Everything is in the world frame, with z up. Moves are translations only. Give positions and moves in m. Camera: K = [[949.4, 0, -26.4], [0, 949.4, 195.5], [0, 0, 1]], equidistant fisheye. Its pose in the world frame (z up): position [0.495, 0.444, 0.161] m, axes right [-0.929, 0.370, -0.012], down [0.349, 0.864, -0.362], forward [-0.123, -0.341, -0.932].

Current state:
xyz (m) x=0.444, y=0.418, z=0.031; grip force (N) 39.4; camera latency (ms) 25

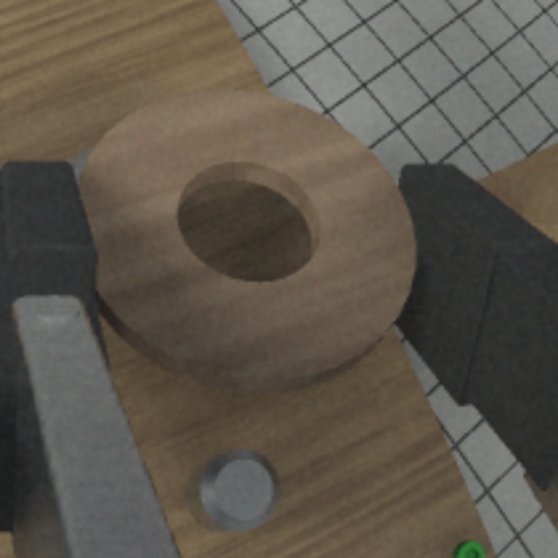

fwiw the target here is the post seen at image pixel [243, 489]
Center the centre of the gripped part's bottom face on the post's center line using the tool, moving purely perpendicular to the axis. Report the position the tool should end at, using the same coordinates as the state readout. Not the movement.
x=0.456, y=0.451, z=0.031
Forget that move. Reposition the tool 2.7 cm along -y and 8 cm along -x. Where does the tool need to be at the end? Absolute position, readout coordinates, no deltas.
x=0.364, y=0.391, z=0.031
